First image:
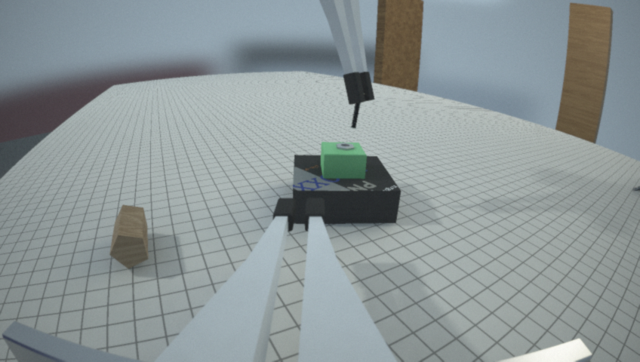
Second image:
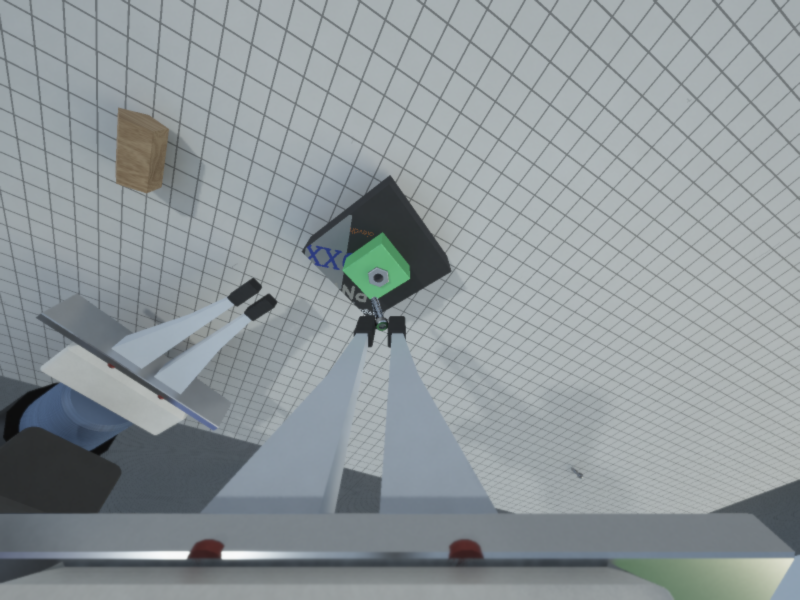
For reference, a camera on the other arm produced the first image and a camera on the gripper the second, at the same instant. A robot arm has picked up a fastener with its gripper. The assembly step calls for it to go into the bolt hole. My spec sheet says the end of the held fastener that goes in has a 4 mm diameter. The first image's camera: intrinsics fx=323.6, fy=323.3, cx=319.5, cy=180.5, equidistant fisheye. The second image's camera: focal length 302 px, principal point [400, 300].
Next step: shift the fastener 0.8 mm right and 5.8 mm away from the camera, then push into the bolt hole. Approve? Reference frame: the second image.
No. That move goes the wrong way. Swing the fastener's tail end 14° left, pivoting on its leading end. Move the fastener 0.8 mm right and 5.8 mm towards the camera. Then guide it straight in.
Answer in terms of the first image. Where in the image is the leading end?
[353, 128]
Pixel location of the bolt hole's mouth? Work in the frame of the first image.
[345, 145]
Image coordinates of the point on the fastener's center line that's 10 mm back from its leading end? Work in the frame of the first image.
[356, 111]
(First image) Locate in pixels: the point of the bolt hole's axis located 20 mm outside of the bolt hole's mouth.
[347, 113]
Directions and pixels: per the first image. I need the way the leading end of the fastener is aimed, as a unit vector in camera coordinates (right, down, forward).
[-0.17, 0.97, 0.19]
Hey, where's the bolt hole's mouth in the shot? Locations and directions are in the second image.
[378, 278]
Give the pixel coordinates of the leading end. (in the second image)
[374, 299]
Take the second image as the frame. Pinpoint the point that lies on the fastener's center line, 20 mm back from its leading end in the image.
[381, 324]
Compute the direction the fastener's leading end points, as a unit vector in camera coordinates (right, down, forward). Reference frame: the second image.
[-0.24, -0.56, 0.79]
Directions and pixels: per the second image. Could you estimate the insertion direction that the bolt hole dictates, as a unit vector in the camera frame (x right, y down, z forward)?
[0.00, -0.57, 0.82]
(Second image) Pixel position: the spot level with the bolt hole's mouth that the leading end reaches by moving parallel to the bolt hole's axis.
[375, 287]
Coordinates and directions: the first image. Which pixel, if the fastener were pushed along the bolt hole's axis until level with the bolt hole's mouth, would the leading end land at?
[352, 147]
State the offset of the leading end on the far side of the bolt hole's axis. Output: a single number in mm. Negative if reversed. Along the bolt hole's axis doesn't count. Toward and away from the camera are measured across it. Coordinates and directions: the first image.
-4.0
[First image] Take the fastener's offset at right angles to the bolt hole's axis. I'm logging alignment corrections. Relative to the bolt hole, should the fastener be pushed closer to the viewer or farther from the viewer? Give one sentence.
It should be pushed farther from the viewer.
